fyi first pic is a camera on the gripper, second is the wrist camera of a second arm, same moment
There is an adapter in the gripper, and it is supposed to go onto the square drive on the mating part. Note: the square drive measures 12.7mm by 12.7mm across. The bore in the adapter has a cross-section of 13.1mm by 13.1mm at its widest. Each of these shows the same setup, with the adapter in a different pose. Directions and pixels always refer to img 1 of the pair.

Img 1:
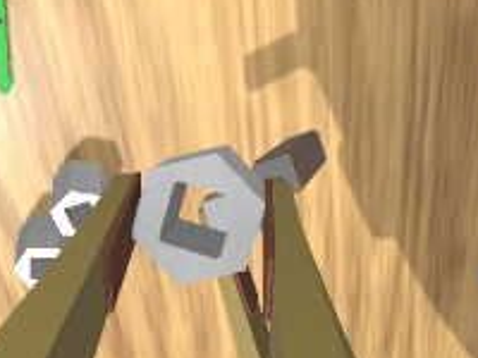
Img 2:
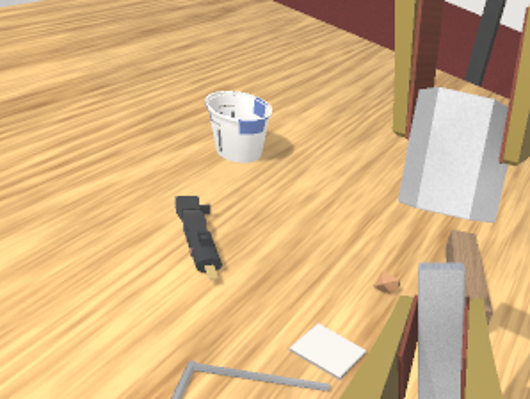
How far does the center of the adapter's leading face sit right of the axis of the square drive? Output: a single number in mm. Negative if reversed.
-1

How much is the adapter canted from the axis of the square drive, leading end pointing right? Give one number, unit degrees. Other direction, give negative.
-10.1

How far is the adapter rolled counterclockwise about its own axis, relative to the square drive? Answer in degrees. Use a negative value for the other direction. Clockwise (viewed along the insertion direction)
-35.7

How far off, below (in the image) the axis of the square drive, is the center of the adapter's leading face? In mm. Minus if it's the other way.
-8

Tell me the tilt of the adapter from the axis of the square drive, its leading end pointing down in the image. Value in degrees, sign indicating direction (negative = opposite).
+4.1

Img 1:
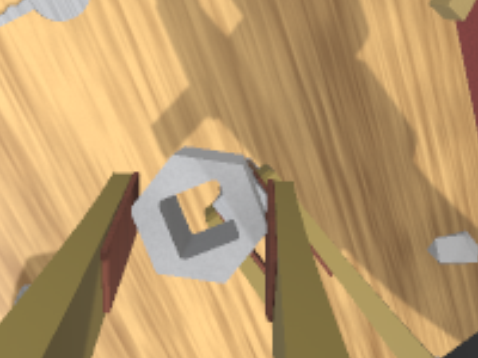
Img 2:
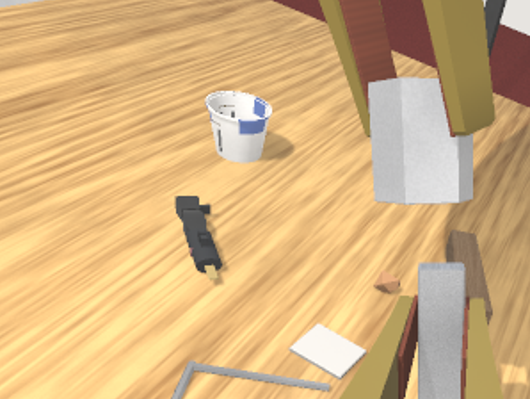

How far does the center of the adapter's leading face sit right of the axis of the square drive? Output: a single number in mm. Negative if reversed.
-9

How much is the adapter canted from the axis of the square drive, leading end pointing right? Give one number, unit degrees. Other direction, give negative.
-0.1

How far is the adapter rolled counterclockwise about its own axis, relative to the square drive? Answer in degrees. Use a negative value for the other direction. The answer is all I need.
-19.1

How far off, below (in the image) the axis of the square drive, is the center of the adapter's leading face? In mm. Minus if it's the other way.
-3

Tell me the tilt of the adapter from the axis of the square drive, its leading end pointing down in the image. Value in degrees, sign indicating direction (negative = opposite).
-2.9

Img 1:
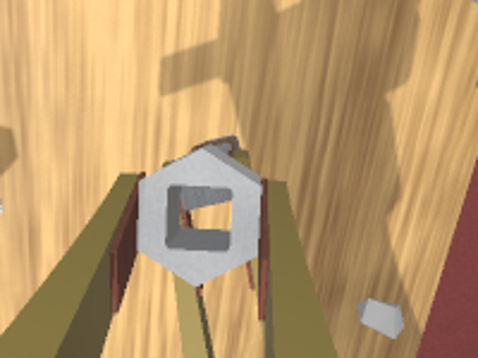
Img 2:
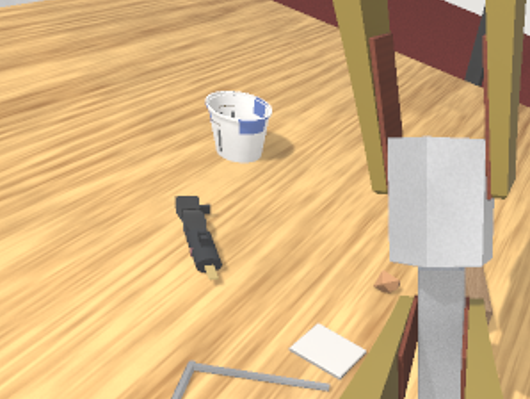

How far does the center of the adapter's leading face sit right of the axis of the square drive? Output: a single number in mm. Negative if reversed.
+1

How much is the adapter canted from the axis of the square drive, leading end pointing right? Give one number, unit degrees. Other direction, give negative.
0.0

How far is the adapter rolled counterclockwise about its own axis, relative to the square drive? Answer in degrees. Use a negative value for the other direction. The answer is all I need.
-15.7

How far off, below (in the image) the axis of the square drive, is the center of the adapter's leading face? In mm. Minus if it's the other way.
+5

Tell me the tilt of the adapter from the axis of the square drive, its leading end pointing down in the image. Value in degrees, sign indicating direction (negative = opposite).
0.0
